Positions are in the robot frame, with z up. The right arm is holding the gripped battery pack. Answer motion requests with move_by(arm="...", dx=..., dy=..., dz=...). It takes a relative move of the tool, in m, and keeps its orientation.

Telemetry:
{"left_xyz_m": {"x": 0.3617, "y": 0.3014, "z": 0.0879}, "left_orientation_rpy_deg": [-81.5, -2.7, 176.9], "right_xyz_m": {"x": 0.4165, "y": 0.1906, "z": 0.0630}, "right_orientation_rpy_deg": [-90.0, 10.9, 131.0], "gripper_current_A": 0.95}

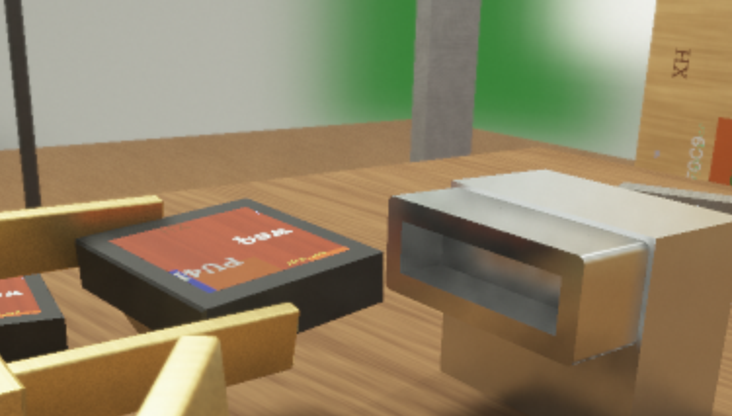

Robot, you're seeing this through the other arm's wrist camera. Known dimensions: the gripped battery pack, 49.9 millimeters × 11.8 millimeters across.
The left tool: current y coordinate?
0.3014

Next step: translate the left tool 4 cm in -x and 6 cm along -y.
move_by(arm="left", dx=-0.0400, dy=-0.0600, dz=0.0000)
